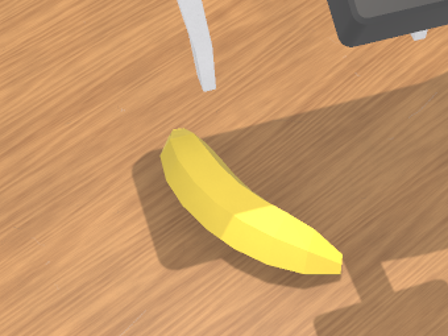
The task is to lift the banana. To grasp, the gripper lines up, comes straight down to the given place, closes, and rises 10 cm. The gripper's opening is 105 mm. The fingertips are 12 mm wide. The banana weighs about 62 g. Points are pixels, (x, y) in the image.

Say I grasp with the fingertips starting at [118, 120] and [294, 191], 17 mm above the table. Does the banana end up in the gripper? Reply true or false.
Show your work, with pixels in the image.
Way in: clear.
The fingers overlap it by 11 mm from their tips.
They meet a corner or a slope.
That's too steep for friction to hold.
Answer: false
